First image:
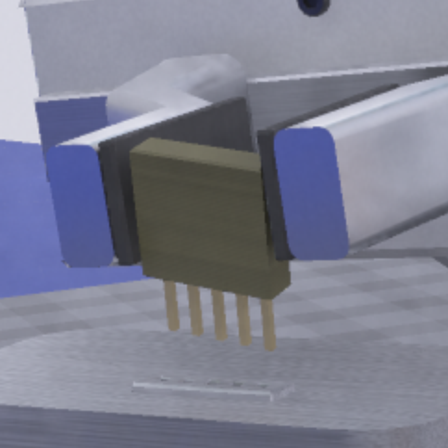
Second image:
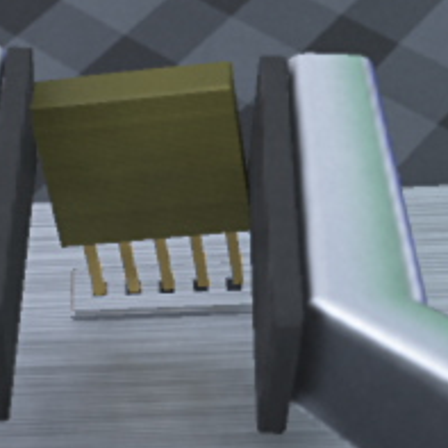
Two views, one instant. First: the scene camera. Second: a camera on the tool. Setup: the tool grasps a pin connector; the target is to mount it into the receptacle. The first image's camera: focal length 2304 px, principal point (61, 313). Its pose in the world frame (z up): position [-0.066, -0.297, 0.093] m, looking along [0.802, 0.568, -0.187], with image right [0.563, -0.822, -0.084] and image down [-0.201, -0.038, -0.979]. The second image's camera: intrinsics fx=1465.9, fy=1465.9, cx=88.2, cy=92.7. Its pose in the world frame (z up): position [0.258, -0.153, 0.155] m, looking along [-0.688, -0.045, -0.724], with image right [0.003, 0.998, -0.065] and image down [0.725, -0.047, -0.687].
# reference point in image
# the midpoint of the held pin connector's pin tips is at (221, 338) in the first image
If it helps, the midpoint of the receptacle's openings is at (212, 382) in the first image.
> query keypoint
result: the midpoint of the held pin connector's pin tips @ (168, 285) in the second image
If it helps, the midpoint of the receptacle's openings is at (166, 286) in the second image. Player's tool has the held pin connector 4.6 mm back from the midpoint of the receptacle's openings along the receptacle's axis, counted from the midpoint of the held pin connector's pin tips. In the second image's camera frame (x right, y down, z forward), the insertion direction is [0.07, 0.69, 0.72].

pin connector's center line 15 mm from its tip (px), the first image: (210, 226)
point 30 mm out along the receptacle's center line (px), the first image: (194, 136)
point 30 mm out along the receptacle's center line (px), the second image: (157, 87)
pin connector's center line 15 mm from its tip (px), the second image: (145, 166)
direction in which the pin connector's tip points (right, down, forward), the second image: [0.18, 0.82, 0.54]
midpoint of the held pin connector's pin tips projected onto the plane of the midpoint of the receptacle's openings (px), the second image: (169, 312)
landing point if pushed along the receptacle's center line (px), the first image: (224, 375)
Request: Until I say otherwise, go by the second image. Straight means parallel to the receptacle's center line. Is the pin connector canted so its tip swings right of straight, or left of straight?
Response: Right
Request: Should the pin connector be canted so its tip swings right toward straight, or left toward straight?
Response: Left
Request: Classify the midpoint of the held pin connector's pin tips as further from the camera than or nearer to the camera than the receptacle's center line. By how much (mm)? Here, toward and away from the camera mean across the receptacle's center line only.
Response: 3 mm nearer
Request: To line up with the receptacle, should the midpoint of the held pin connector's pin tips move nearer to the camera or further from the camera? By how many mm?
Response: 3 mm further
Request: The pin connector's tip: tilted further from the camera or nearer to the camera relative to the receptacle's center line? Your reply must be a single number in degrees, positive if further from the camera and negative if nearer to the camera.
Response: -13.1
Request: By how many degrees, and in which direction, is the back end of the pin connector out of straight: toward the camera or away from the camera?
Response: 13.1°, away from the camera
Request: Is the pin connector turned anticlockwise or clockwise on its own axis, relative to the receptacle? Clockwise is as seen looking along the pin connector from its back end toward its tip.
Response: clockwise
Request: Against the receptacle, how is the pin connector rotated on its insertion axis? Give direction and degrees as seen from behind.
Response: Clockwise 3.1°
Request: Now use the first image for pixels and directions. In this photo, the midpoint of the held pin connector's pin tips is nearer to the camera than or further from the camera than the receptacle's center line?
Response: further
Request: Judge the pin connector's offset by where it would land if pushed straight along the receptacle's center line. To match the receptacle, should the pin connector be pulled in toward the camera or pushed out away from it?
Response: Pulled in
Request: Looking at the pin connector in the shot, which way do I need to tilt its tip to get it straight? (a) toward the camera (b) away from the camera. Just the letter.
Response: a
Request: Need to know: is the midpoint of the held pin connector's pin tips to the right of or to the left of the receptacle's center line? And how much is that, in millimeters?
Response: 2 mm right
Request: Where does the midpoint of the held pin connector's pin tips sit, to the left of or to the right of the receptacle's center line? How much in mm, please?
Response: 2 mm right
